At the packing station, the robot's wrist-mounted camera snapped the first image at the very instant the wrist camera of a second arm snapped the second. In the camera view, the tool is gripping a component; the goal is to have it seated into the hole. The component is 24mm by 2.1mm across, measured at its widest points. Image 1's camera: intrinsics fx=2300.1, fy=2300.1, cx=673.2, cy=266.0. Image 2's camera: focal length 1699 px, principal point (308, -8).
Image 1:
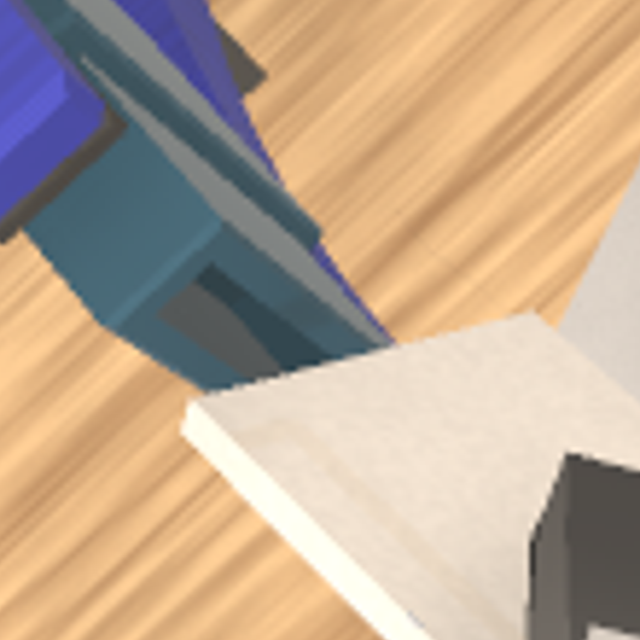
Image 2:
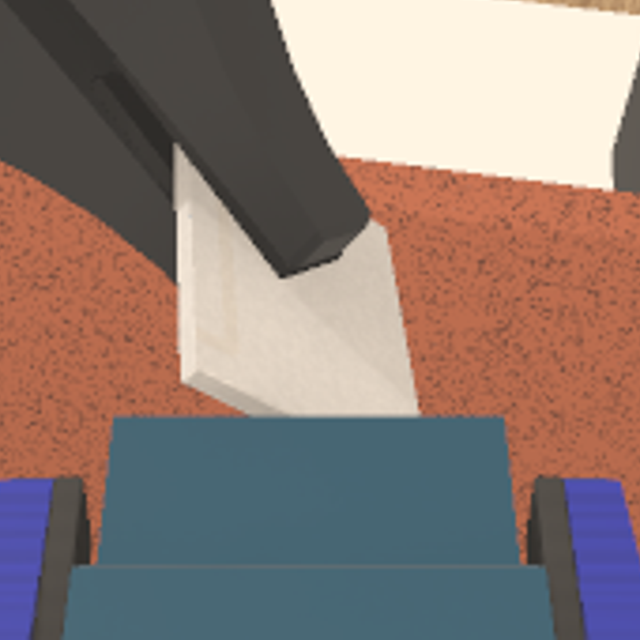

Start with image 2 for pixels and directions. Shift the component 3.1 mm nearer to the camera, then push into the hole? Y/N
No. Swing the component's back end 5° to the right and 5° nearer to the camera, pivoting on its leading end. Turn it 39° clockwise, as seen from its back end. Then make that move, and slide it straight in.
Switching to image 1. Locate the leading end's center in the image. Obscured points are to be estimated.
(366, 365)
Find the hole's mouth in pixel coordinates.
(288, 366)
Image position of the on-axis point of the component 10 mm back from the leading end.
(488, 478)
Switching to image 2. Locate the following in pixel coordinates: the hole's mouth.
(308, 443)
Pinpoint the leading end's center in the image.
(310, 435)
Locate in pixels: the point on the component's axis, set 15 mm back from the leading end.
(296, 303)
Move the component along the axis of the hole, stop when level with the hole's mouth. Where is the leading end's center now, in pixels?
(310, 467)
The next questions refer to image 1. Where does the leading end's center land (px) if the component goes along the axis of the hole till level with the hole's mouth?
(332, 327)
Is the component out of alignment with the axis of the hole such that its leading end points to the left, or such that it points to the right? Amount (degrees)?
left, 5°
